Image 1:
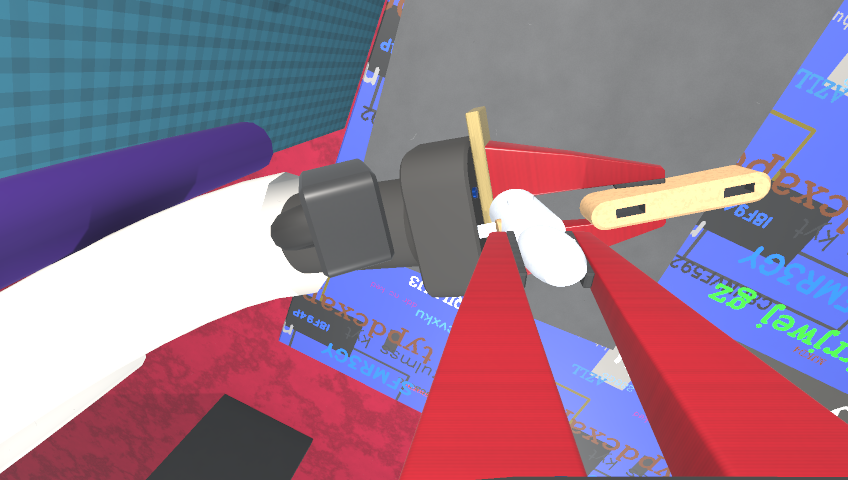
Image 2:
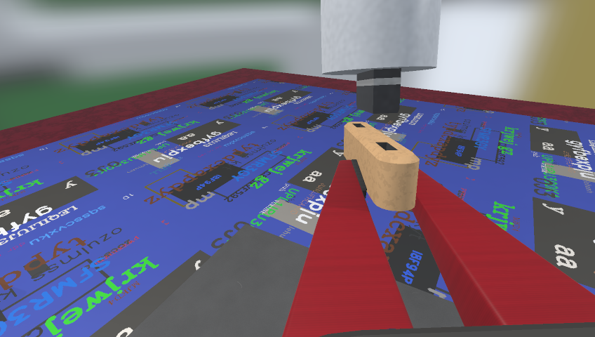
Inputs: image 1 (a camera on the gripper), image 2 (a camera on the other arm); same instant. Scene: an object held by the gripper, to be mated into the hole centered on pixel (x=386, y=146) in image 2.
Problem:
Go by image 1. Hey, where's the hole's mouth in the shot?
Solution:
(630, 211)
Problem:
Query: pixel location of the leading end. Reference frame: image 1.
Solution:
(510, 206)
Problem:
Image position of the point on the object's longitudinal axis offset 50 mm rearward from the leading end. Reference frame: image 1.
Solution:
(554, 258)
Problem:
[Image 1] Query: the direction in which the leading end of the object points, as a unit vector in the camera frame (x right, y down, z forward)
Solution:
[-0.03, -0.32, 0.95]
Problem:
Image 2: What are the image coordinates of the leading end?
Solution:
(375, 110)
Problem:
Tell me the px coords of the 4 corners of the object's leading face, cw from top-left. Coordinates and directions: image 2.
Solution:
(357, 108), (376, 107), (397, 112), (373, 113)
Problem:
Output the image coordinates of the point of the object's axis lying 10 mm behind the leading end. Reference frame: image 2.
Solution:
(376, 36)
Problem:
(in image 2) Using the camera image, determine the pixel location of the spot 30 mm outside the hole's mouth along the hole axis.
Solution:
(392, 47)
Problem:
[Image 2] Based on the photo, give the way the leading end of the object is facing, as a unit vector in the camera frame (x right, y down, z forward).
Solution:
[0.04, 0.97, 0.25]
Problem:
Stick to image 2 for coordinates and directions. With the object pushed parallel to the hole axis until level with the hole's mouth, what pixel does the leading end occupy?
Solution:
(369, 217)
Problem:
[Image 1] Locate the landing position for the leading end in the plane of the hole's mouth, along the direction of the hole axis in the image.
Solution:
(502, 194)
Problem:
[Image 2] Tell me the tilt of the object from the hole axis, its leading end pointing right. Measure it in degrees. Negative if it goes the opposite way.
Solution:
2
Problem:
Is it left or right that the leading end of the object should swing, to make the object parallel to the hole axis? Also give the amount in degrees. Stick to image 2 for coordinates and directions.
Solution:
Left, 2°
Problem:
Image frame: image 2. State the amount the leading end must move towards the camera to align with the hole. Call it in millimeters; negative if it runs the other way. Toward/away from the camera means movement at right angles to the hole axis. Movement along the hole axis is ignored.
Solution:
-52.6
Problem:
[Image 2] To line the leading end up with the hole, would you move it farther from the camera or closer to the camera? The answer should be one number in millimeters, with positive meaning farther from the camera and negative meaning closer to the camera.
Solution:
52.6
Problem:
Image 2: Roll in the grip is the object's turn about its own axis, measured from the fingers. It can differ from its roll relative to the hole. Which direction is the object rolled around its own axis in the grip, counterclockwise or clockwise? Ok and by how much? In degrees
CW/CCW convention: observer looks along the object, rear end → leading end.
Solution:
Counterclockwise, 11°
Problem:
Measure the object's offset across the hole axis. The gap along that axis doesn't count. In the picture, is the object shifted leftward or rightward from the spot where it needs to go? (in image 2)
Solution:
It's shifted leftward.
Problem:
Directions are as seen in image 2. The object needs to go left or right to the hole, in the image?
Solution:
Right
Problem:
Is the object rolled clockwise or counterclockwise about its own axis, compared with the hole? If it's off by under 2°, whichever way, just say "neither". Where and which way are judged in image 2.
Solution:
neither
